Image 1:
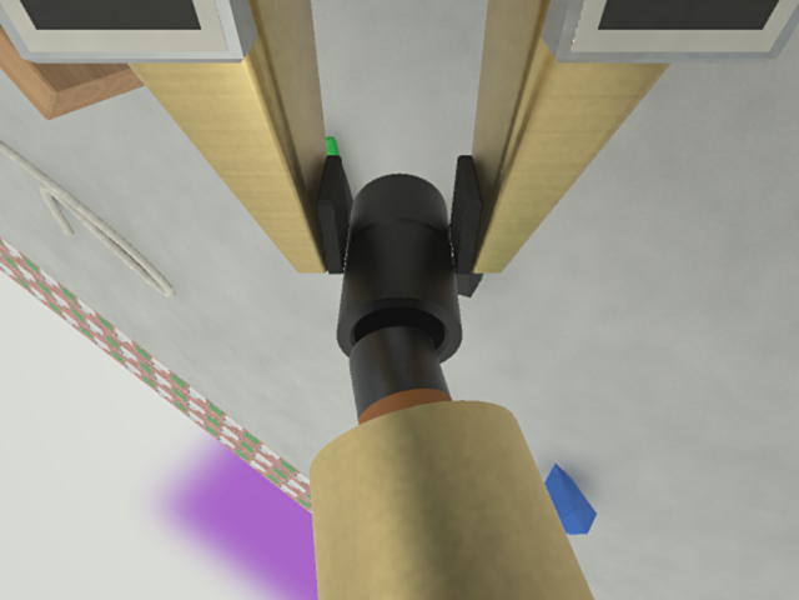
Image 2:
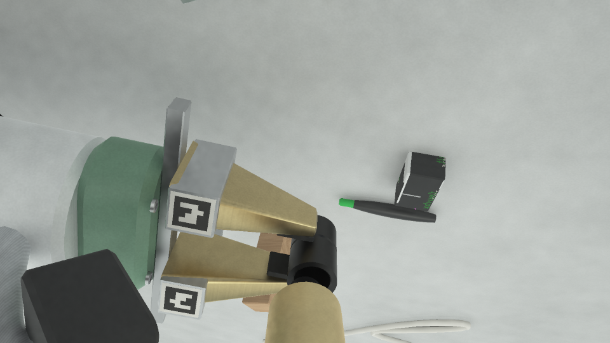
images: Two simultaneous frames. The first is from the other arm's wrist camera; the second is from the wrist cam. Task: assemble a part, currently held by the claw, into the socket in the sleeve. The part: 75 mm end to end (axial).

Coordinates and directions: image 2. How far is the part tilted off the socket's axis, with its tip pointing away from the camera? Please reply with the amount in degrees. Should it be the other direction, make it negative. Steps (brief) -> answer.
If it were straight, the part would be seen about 44° from end-on
It's seen about 32° from end-on
Its rear end leans 44 - 32 = 12° closer to the camera, so its tip points farther from the camera
Final answer: 12
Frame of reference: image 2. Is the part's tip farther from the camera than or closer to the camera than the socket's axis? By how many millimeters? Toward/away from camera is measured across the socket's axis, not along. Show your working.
Image 2: tip at (304, 290), socket at (311, 281)
Image 1: tip at (390, 352), socket at (399, 339)
Let g be the gap along the axis, d the offset away from image 2's camera, and s the offset to the right in image 2
s ≈ -2.3 mm
In image 2 it looks 3.1 mm out along the axis: 0.68 g + 0.74 d + 0.01 s = 3.1
In image 1 it looks -1.2 mm across the axis (right is positive): -0.98 d + 0.18 s = -1.2
Solving: g = 3.7 mm, d = 0.8 mm
Final answer: 0.8 mm farther
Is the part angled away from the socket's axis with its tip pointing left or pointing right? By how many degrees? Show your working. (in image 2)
Tip at (304, 290)
20 mm back along its center line: (304, 324)
If it were straight, that would be at (302, 334)
The difference has a component of 2.4 px right
At about 3.11 px/mm, that's 2.4 / 3.11 = 0.8 mm
Its rear end leans asin(0.8 / 20) = 2° that way, so its tip points left
Final answer: 2° left
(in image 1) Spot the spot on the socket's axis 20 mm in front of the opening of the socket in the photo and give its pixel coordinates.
(399, 479)
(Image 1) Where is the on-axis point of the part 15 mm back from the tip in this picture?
(417, 459)
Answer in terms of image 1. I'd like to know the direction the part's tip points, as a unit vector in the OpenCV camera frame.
[-0.21, -0.73, 0.65]
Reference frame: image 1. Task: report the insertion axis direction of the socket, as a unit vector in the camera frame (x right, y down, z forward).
[0.00, -0.75, 0.67]
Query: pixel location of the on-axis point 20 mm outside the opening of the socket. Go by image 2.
(309, 323)
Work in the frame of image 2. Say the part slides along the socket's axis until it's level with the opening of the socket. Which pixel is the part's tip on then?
(305, 282)
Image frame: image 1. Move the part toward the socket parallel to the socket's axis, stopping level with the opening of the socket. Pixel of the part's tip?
(391, 330)
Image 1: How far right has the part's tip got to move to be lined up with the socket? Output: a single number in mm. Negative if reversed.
1.2
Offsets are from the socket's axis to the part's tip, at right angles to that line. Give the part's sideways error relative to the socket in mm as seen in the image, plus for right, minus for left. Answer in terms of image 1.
-1.2 mm
